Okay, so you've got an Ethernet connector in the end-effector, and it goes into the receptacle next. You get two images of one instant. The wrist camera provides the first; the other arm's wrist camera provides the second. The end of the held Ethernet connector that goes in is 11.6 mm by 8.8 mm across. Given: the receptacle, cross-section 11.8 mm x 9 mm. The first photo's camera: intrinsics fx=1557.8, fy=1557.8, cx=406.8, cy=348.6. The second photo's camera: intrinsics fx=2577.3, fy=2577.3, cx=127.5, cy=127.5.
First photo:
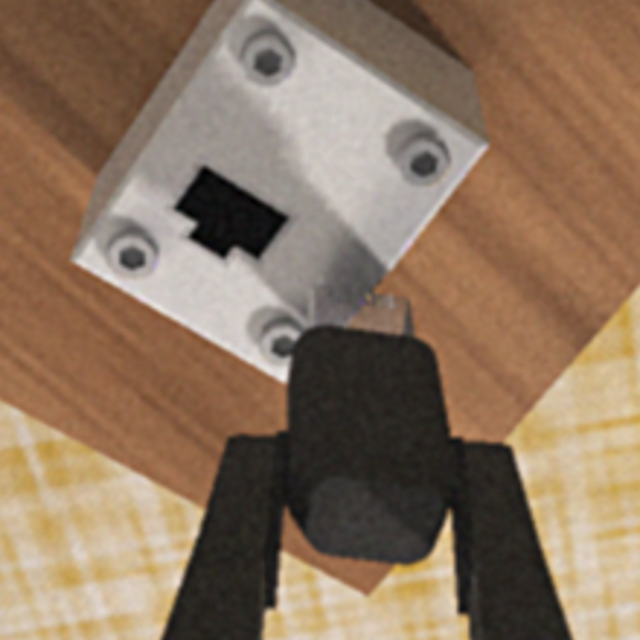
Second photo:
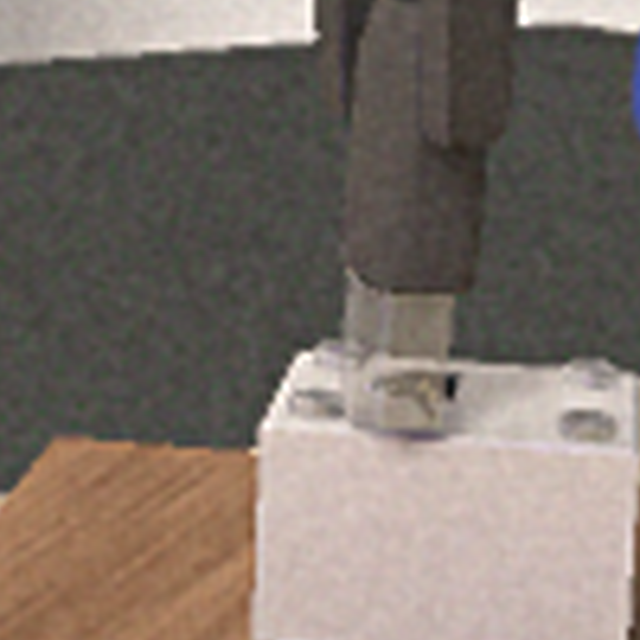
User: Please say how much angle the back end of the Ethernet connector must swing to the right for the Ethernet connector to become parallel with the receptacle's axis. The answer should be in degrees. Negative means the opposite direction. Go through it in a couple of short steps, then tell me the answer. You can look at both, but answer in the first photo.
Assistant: Tip at x=356, y=314
30 mm back along its center line: x=367, y=443
If it were straight, that would be at x=360, y=453
The difference has a component of 6.9 px to the right
At about 9.7 px/mm, that's 6.9 / 9.7 = 0.7 mm
Its back end leans asin(0.7 / 30) = 1° that way, so its tip points to the left
Answer: -1

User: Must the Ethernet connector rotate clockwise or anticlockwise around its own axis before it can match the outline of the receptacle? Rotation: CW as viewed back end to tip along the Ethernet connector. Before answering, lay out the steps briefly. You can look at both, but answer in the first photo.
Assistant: Across its tip, its midline runs from x=308, y=307 to x=403, y=321
Matched to the receptacle, that would run from x=316, y=290 to x=395, y=338
So it's rolled about 24° anticlockwise
Answer: clockwise

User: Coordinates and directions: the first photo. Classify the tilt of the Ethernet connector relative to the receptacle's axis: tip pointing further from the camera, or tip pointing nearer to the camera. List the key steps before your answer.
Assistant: If it were straight, the Ethernet connector would be seen about 29° from end-on
It's seen about 26° from end-on
Its back end leans 29 - 26 = 3° nearer to the camera, so its tip points further from the camera
Answer: further

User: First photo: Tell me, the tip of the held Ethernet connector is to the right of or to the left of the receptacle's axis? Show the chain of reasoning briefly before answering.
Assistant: Tip at x=356, y=314, receptacle at x=231, y=213
Gap along the axis ≈ 1.8 mm
Pushed straight in, it lands at x=356, y=307
Its miss has a component of 129.3 px to the right
Scale that way ≈ 8.45 px/mm
Offset = 129.3 / 8.45 = 15.3 mm
Answer: right

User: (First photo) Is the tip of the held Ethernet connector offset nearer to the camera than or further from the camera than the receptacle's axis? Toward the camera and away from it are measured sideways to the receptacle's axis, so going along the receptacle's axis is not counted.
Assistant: further

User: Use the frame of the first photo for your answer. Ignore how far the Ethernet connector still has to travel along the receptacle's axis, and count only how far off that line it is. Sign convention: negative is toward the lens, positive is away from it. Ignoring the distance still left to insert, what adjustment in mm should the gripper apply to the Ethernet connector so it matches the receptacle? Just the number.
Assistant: -11.6
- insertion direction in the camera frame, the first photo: [-0.04, -0.50, 0.87]
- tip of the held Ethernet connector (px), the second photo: x=392, y=413
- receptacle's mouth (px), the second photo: x=426, y=385
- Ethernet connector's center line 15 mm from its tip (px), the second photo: x=405, y=276
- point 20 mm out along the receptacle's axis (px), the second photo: x=434, y=212
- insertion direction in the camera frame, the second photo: [-0.03, 0.99, 0.17]
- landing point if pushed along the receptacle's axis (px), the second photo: x=392, y=430
